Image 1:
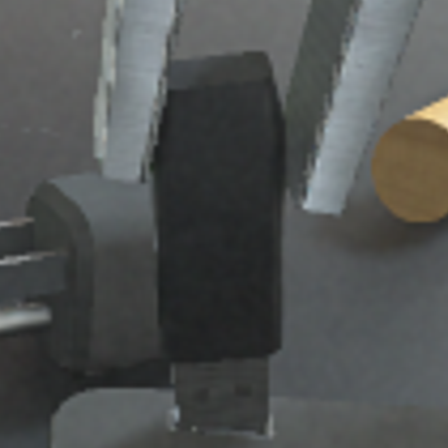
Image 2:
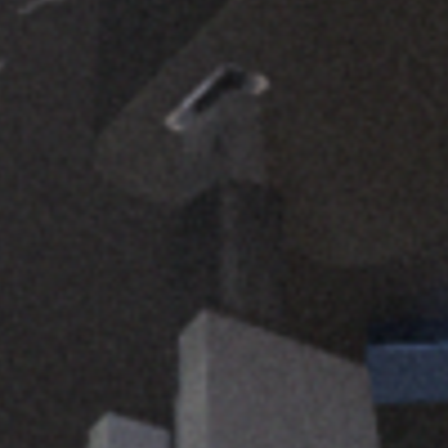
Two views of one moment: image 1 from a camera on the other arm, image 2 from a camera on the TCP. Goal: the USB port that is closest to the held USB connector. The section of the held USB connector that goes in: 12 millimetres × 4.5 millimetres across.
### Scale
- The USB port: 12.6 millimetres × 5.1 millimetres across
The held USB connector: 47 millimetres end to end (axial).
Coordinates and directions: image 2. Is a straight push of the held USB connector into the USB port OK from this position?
Not yet. Swing the held USB connector's rear end 10° toward the camera, pivoting on its tip. Turn it 4° clockwise, as seen from its rear end. Shift the held USB connector 1 mm left. Then guide it straight in.

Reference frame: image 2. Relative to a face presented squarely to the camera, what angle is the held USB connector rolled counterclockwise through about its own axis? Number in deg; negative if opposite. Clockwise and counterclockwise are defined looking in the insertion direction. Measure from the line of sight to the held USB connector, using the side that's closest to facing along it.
-31
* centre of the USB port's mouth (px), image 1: (220,423)
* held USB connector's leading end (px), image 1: (221,418)
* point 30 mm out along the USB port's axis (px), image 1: (251,206)
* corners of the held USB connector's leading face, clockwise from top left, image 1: (175,412), (265,404), (269,424), (177,432)
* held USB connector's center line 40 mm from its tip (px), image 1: (216,132)
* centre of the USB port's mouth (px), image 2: (215,102)
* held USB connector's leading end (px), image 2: (220,113)
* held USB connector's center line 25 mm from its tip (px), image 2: (225,311)
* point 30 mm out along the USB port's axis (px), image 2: (218,323)
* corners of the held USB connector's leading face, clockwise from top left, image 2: (179,129), (230,86), (263,95), (211,137)
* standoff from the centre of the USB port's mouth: 1 mm
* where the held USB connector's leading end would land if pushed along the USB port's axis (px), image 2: (220,105)
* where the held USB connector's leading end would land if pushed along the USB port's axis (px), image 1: (220,425)

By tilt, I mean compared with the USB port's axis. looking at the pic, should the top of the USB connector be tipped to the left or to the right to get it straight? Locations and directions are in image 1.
right

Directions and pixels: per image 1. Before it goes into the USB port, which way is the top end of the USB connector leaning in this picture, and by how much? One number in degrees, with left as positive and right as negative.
7°
